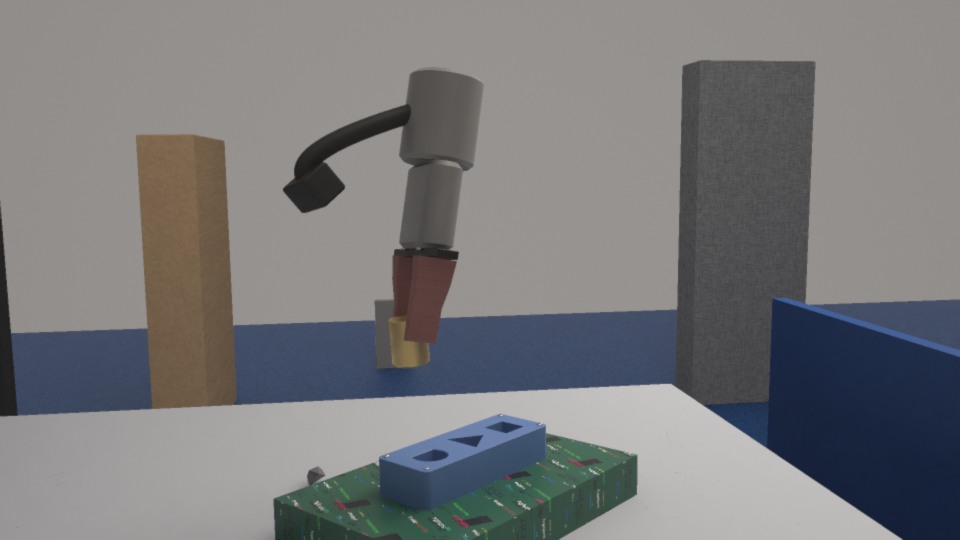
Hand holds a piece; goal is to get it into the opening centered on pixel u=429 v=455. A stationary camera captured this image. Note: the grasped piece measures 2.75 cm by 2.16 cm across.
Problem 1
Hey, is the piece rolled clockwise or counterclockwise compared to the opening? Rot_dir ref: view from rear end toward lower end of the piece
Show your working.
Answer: Across its lower end, its midline runs from [395, 366] to [427, 360]
Matched to the opening, that would run from [399, 367] to [423, 359]
So it's rolled about 26° clockwise
=> Clockwise

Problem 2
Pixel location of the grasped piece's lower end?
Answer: [411, 363]

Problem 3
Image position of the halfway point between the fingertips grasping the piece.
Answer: [413, 340]

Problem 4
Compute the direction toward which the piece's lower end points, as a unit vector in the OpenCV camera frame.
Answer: [0.06, 0.98, 0.19]

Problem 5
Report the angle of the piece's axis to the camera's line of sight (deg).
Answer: 74

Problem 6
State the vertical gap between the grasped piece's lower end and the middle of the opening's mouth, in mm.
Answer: 82.5

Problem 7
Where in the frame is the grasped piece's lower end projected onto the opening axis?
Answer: [428, 352]

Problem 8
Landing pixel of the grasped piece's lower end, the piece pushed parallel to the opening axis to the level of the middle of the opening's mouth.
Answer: [413, 471]
